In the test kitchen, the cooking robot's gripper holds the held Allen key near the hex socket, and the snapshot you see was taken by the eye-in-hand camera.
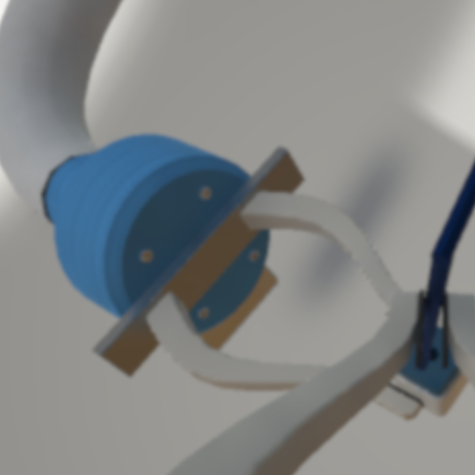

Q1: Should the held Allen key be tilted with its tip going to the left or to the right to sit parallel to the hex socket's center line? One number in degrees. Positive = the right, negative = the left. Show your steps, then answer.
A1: Tip at [420, 364]
50 mm back along its center line: [433, 301]
If it were straight, that would be at [405, 285]
The difference has a component of 25.0 px to the right
At about 4.42 px/mm, that's 25.0 / 4.42 = 5.7 mm
Its back end leans asin(5.7 / 50) = 7° that way, so its tip points to the left
So: 7
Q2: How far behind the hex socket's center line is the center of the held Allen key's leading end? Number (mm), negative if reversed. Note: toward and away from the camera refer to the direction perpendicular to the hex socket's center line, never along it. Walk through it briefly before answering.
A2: Tip at [420, 364], hex socket at [431, 353]
Gap along the axis ≈ 10.2 mm
Pushed straight in, it lands at [423, 376]
Its miss has a component of 21.2 px toward the viewer
Scale that way ≈ 2.97 px/mm
Offset = 21.2 / 2.97 = 7.1 mm
So: -7.1
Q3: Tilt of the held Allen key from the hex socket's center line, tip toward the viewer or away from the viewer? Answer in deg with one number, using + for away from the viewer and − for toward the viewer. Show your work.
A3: Tip at [420, 364]
50 mm back along its center line: [433, 301]
If it were straight, that would be at [405, 285]
The difference has a component of 19.6 px toward the viewer
At about 3.93 px/mm, that's 19.6 / 3.93 = 5.0 mm
Its back end leans asin(5.0 / 50) = 6° that way, so its tip points away from the viewer
So: 6
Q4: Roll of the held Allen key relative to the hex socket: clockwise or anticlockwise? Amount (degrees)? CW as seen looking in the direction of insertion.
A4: Can't tell exactly from this view: somewhere between 12° clockwise and 26° anticlockwise. I'd look again from closer, or from another side.
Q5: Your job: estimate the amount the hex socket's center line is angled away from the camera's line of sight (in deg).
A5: 22°
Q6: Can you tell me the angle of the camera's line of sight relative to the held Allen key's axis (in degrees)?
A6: 17°
